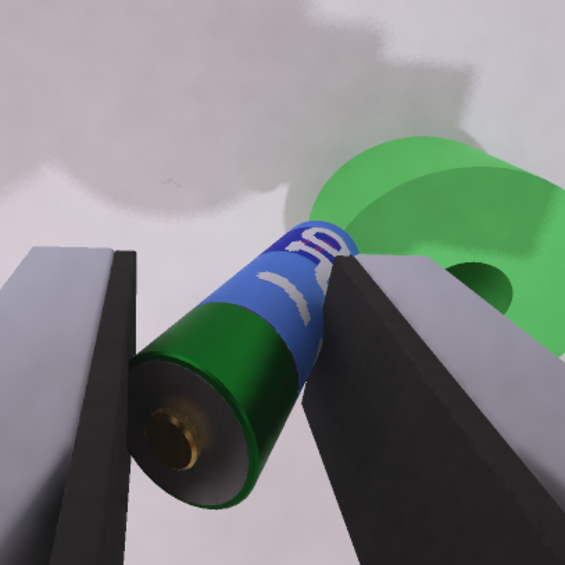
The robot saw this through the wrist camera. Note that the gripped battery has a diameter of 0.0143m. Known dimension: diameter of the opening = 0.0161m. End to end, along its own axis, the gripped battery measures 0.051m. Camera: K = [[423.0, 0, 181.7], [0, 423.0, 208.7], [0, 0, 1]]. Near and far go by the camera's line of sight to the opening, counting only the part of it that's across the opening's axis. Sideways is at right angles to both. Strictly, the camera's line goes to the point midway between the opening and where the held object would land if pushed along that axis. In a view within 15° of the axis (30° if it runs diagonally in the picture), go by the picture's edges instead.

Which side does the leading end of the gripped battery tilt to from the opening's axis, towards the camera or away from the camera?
away
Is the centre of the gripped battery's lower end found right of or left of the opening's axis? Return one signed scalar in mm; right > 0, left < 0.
-19
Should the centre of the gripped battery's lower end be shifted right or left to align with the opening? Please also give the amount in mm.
right, 19 mm
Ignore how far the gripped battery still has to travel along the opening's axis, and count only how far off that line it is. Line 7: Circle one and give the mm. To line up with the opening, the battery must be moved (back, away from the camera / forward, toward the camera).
Back, away from the camera, 27 mm
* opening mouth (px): (467, 298)
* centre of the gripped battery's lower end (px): (318, 258)
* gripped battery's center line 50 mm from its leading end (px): (176, 433)
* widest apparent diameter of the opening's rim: 90 px
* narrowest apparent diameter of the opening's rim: 69 px
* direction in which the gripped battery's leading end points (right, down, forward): [0.51, -0.20, 0.84]
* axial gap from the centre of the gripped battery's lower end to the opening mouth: 9 mm
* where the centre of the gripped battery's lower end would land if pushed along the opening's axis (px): (312, 237)
